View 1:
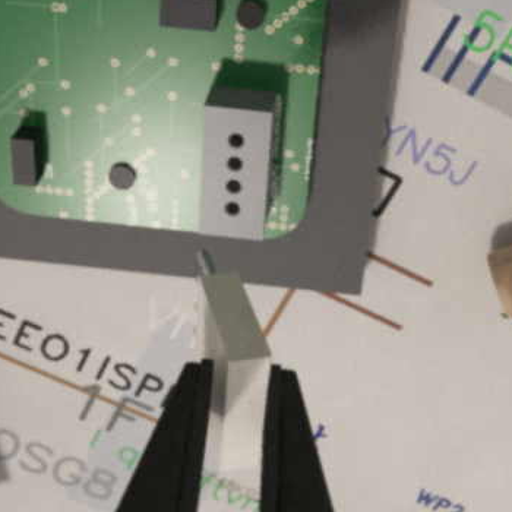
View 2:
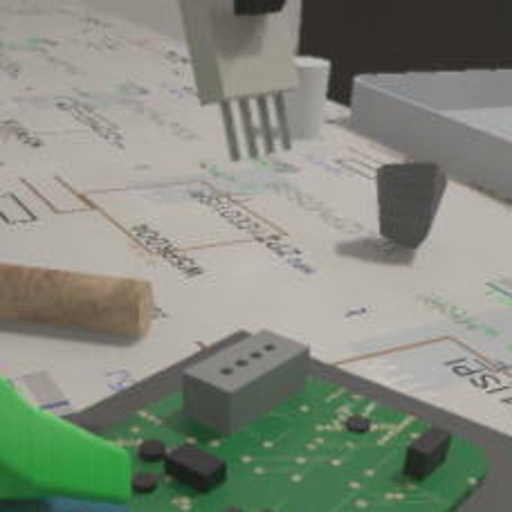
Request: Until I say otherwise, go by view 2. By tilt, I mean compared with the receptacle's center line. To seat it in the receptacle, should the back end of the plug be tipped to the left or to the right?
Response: right
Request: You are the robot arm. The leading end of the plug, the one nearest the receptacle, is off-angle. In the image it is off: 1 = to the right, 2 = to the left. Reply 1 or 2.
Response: 1
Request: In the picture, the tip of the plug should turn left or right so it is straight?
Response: left
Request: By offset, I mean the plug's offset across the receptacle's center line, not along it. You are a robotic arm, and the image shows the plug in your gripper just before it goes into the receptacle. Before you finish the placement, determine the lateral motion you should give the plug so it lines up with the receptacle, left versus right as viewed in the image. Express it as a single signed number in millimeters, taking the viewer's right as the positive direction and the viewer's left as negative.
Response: -0.9 mm
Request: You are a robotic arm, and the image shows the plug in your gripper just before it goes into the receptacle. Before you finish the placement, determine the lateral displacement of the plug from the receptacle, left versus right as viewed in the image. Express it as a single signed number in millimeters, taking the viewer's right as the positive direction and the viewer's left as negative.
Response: +0.9 mm
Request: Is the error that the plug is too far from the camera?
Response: Yes
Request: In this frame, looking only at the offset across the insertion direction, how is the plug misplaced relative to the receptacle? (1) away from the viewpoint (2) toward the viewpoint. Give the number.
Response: 1
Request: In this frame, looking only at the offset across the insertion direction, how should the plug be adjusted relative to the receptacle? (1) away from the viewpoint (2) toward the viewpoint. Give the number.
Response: 2
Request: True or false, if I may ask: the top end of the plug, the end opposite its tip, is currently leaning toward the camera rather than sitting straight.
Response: False
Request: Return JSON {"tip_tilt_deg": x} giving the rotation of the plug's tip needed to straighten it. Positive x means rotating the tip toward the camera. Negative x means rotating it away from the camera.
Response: {"tip_tilt_deg": -15}
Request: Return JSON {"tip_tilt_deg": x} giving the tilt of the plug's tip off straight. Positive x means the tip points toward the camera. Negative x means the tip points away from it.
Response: {"tip_tilt_deg": 15}
